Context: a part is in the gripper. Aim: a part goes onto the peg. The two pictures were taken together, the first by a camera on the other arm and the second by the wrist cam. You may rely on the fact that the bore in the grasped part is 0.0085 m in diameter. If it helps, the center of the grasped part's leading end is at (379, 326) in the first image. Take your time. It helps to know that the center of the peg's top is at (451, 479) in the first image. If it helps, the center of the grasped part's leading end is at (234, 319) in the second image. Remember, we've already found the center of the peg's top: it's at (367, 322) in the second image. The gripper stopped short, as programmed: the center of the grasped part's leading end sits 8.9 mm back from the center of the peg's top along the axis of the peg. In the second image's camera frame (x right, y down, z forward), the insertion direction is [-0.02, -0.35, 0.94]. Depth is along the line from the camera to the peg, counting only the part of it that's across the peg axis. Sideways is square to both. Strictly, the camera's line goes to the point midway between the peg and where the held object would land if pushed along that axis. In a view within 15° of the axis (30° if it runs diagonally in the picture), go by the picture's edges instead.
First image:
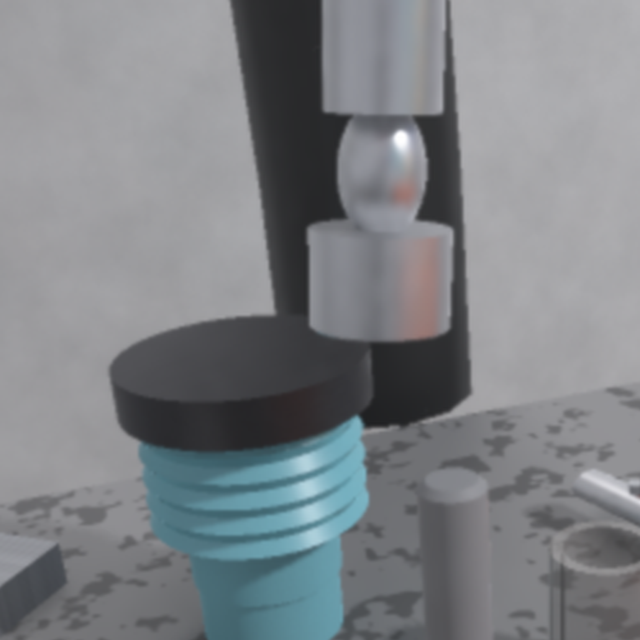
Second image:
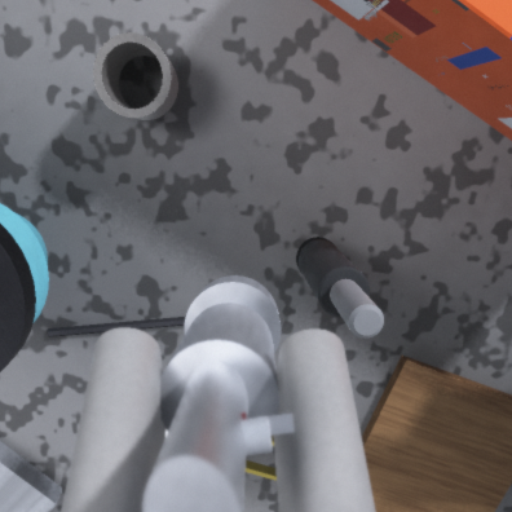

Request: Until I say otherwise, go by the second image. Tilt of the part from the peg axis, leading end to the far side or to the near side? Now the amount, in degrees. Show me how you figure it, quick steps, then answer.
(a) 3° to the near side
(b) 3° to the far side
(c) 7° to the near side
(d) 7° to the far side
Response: Leading end at (234, 319)
50 mm back along its center line: (221, 383)
If it were straight, that would be at (242, 423)
The difference has a component of 43.5 px to the near side
At about 7.18 px/mm, that's 43.5 / 7.18 = 6.1 mm
Its tail end leans asin(6.1 / 50) = 7° that way, so its leading end points to the far side
So: d

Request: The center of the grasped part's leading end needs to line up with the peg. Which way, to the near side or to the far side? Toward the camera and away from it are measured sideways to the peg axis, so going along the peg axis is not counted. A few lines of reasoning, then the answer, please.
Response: The second image: leading end at (234, 319), peg at (367, 322)
The first image: leading end at (379, 326), peg at (451, 479)
Let g be the gap along the axis, d the offset away from the second image's camera, and s the offset to the right in the second image
s ≈ -25.3 mm
In the second image it looks -16.8 mm out along the axis: 0.35 g + 0.91 d + 0.24 s = -16.8
In the first image it looks 20.2 mm out along the axis: 0.9 g - 0.32 d - 0.29 s = 20.2
Solving: g = 8.9 mm, d = -15.2 mm
So: Far side
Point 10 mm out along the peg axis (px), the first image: (447, 394)
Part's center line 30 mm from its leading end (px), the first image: (383, 81)
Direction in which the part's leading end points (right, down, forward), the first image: [-0.02, 0.94, 0.35]
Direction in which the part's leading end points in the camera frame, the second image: [0.04, -0.25, 0.97]
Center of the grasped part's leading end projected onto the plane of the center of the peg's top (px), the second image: (233, 308)
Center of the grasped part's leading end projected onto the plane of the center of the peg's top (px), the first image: (384, 390)

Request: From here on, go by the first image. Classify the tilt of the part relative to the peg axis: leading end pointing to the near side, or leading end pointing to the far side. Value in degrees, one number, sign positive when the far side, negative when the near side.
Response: -5
